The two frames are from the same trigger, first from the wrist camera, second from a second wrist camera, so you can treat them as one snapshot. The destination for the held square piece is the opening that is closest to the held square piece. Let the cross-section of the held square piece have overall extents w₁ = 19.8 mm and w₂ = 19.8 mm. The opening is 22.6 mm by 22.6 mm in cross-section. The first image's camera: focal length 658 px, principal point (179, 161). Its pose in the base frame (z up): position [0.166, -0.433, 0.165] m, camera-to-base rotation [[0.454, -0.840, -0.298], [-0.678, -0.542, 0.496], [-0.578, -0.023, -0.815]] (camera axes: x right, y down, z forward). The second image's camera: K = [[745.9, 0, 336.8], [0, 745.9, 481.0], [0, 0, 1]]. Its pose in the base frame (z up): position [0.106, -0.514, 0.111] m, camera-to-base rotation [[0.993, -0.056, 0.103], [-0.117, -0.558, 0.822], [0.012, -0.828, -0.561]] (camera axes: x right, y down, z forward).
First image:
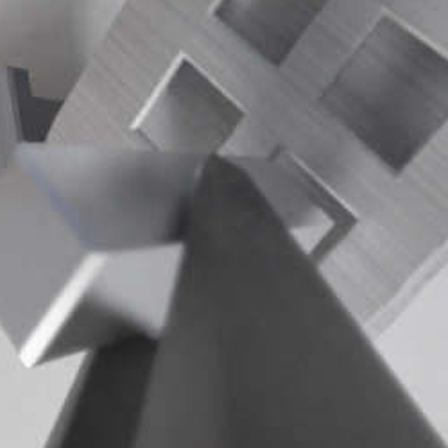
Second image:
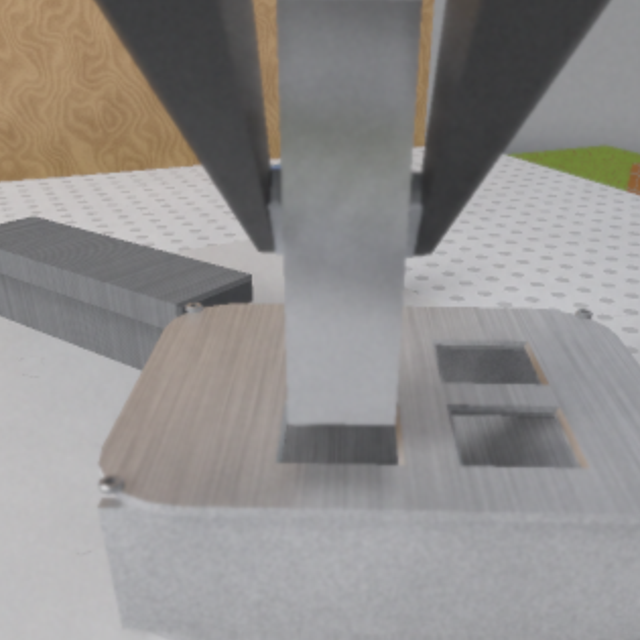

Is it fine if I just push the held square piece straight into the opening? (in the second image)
Yes. It's lined up and straight, so slide it straight in.
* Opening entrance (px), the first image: (284, 220)
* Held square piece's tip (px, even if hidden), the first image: (273, 224)
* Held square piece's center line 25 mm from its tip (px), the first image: (208, 232)
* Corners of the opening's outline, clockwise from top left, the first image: (279, 147), (355, 217), (288, 294), (221, 222)
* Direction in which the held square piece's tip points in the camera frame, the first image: [0.58, 0.02, 0.82]
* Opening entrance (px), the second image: (341, 431)
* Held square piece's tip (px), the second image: (341, 404)
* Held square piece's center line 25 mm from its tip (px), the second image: (344, 280)
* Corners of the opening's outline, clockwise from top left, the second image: (289, 403), (394, 405), (399, 462), (281, 460)
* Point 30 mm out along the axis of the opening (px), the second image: (343, 287)
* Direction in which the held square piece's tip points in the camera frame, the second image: [-0.01, 0.83, 0.56]
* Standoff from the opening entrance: 7 mm
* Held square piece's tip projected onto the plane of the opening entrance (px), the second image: (341, 433)
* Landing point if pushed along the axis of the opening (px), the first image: (287, 222)
